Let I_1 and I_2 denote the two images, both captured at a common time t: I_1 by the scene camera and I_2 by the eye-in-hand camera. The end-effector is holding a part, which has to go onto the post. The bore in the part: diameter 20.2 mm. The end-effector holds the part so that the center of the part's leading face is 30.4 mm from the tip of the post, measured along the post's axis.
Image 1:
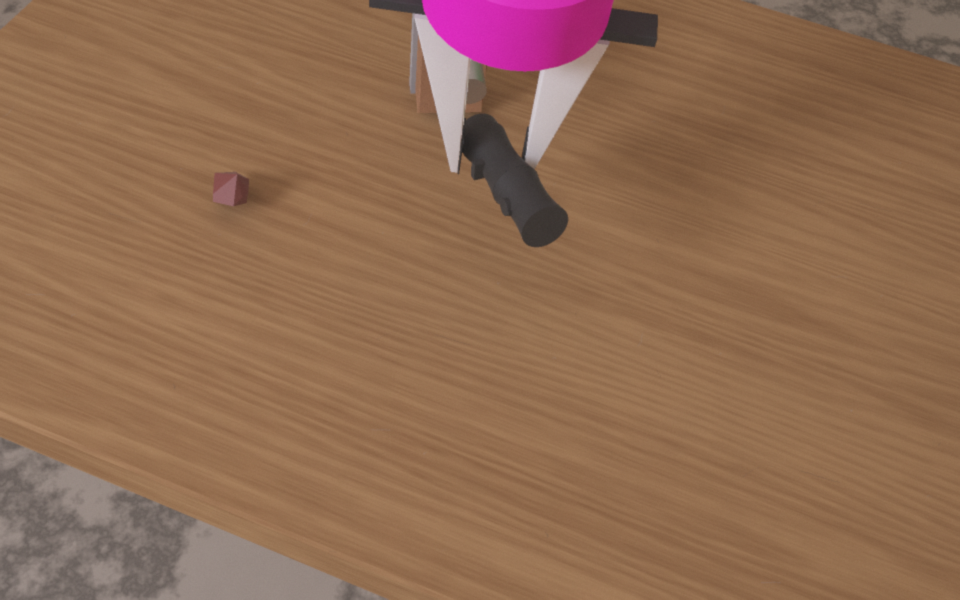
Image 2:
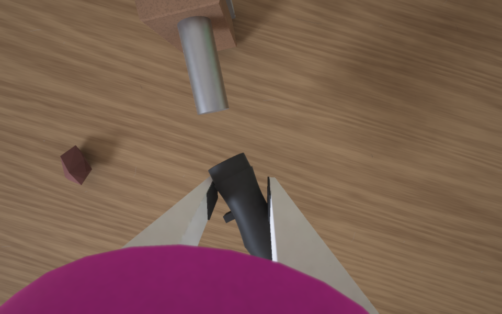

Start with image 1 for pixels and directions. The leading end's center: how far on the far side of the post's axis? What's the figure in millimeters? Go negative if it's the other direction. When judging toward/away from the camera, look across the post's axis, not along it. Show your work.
Image 1: leading end at (476, 132), post at (470, 91)
Image 2: leading end at (225, 161), post at (213, 111)
Let g be the gap along the axis, d the offset away from image 1's camera, and s the offset to the right in image 1
s ≈ 0.3 mm
In image 1 it looks 21.9 mm out along the axis: 0.68 g + 0.73 d = 21.9
In image 2 it looks 30.4 mm out along the axis: 1.0 g + 0.05 d - 0.02 s = 30.4
Solving: g = 30.3 mm, d = 1.8 mm
=> 1.8

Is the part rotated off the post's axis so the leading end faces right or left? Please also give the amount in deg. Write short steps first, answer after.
Leading end at (476, 132)
50 mm back along its center line: (515, 186)
If it were straight, that would be at (487, 201)
The difference has a component of 29.9 px right
At about 1.95 px/mm, that's 29.9 / 1.95 = 15.3 mm
Its tail end leans asin(15.3 / 50) = 18° that way, so its leading end points left
=> Left, 18°

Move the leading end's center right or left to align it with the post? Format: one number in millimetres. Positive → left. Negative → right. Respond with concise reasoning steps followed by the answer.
Leading end at (476, 132), post at (470, 91)
Gap along the axis ≈ 30.4 mm
Pushed straight on, it lands at (470, 93)
Its miss has a component of 0.6 px right
Scale that way ≈ 1.79 px/mm
Offset = 0.6 / 1.79 = 0.3 mm
=> 0.3

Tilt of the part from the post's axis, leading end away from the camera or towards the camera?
Away
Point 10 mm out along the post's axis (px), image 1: (471, 104)
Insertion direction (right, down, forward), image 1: [-0.11, -0.80, 0.59]
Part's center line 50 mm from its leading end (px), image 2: (263, 236)
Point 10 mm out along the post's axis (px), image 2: (217, 128)
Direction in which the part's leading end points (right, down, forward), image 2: [-0.45, -0.89, 0.04]
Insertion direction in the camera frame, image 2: [-0.20, -0.97, -0.15]
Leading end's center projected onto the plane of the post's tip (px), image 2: (215, 111)
